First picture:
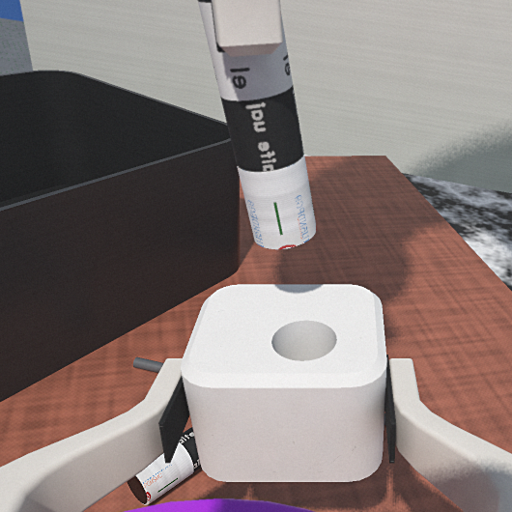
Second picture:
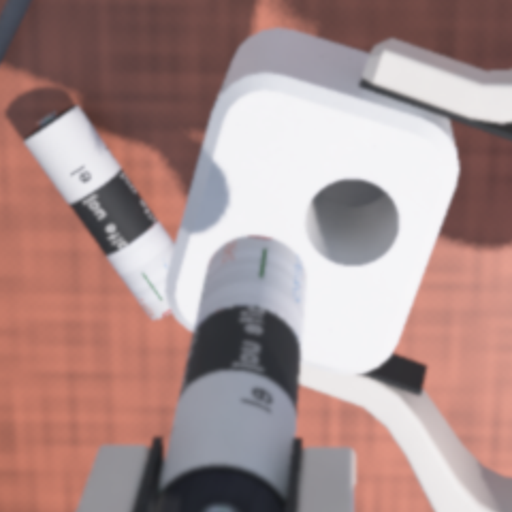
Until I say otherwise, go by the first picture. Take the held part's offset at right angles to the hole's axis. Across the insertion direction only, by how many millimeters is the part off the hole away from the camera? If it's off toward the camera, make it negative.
+13 mm
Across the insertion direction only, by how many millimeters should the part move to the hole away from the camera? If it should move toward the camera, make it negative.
-13 mm
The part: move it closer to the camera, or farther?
Closer
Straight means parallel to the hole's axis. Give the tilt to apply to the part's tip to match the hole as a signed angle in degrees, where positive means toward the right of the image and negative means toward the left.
-7°
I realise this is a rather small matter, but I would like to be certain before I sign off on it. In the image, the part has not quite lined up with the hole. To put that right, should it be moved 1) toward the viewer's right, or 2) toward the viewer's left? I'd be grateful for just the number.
1
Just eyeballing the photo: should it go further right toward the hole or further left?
It should go further right.
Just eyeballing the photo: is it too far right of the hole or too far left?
It's too far left.
